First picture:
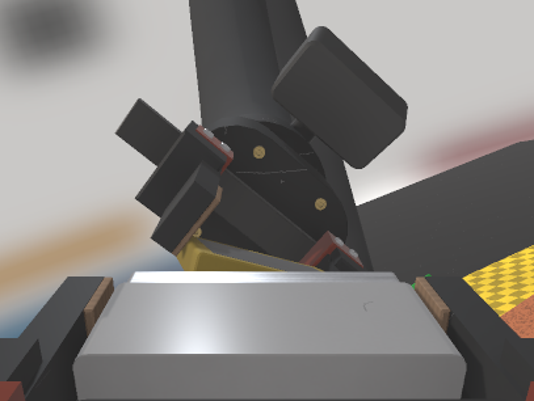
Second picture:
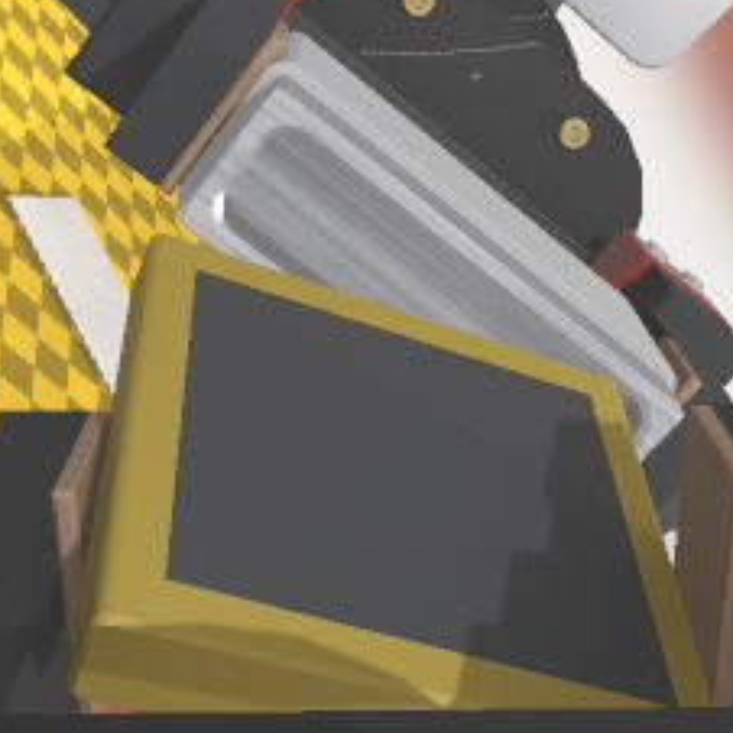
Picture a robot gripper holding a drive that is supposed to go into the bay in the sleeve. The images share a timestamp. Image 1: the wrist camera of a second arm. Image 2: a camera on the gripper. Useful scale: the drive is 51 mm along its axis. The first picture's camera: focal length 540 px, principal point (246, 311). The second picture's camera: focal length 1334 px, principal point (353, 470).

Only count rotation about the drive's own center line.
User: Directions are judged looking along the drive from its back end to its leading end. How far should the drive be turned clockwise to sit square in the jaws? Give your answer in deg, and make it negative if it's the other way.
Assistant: -22.7
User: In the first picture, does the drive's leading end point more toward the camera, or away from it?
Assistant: Toward
